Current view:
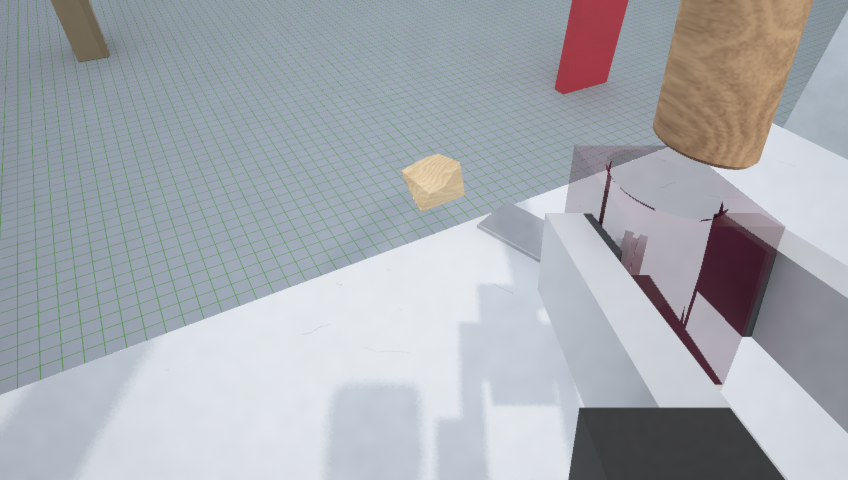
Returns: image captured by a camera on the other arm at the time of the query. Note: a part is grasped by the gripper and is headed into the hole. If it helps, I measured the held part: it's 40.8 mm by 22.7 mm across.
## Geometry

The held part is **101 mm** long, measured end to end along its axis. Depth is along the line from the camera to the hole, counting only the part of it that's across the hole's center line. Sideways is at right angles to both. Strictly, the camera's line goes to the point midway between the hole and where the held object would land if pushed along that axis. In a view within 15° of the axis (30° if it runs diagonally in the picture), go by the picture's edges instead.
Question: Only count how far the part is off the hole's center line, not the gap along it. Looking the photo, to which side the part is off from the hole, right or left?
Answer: Right
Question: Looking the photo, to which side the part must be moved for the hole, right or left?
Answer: Left
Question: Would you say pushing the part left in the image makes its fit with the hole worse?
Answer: No
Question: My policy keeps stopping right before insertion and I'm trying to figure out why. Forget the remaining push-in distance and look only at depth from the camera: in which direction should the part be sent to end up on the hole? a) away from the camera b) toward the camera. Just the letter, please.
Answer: b
